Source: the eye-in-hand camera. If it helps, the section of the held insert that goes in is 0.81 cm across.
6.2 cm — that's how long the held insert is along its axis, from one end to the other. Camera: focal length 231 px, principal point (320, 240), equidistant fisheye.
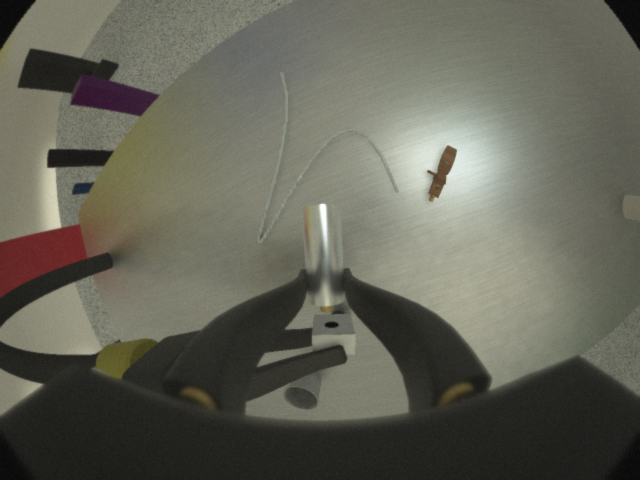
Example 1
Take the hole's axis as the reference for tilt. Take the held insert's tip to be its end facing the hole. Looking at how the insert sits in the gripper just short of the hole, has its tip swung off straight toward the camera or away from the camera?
Its tip has swung 2.9° toward the camera.
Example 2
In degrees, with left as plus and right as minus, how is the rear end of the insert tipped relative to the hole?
+2.4°
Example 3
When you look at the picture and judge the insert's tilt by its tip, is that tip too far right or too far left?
The tip is too far right.
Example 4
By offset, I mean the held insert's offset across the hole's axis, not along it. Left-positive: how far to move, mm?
-2.8 mm
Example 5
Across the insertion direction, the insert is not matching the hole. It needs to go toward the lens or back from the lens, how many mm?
Back from the lens, 3.8 mm.
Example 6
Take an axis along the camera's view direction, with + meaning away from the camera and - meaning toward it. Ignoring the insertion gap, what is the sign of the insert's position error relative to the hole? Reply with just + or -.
-
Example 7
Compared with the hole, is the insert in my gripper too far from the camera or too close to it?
It's too close to the camera.
